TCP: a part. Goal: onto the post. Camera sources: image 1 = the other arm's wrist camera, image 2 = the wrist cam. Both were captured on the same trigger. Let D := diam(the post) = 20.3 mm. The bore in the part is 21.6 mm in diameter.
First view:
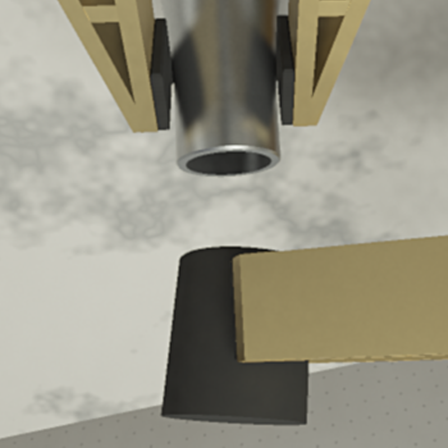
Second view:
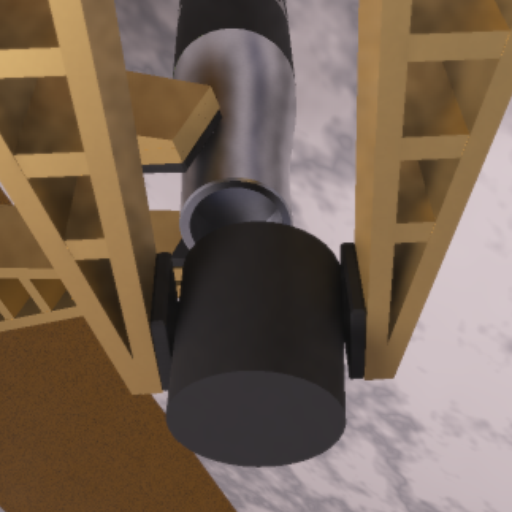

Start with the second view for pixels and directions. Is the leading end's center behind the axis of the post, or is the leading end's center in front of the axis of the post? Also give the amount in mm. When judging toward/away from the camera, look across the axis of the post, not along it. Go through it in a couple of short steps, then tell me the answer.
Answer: The second view: leading end at (262, 276), post at (236, 227)
The first view: leading end at (246, 263), post at (229, 163)
Let g be the gap along the axis, d the offset away from the second view's camera, and s the offset to the right in the second view
s ≈ 4.2 mm
In the second view it looks 7.9 mm out along the axis: 0.59 g + 0.81 d - 0.02 s = 7.9
In the first view it looks 19.4 mm out along the axis: 0.96 g - 0.08 d + 0.26 s = 19.4
Solving: g = 18.8 mm, d = -3.8 mm
Answer: 3.8 mm in front
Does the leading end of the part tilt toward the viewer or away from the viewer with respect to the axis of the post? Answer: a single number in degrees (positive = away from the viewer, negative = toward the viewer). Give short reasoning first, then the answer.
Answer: Leading end at (262, 276)
20 mm back along its center line: (258, 378)
If it were straight, that would be at (266, 364)
The difference has a component of 14.7 px away from the viewer
At about 4.78 px/mm, that's 14.7 / 4.78 = 3.1 mm
Its back end leans asin(3.1 / 20) = 9° that way, so its leading end points toward the viewer
Answer: -9
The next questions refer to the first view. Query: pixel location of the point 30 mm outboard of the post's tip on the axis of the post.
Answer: (236, 324)
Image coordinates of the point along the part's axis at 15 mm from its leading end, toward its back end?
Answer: (239, 344)
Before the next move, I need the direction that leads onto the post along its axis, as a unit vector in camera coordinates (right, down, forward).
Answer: [-0.07, -0.94, 0.32]
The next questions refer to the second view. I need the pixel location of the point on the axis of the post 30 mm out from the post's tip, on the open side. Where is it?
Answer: (238, 342)
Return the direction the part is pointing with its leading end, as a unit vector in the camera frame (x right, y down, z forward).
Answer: [-0.02, -0.80, 0.60]
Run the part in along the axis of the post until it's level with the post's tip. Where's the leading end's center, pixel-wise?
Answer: (259, 209)
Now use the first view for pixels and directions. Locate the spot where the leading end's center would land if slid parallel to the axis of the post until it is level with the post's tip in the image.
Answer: (241, 170)
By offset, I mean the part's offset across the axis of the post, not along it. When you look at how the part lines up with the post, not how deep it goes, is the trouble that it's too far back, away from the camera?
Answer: Yes
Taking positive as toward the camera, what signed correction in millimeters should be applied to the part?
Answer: +5.1 mm
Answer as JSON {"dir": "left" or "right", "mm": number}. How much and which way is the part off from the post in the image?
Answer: {"dir": "right", "mm": 2.3}
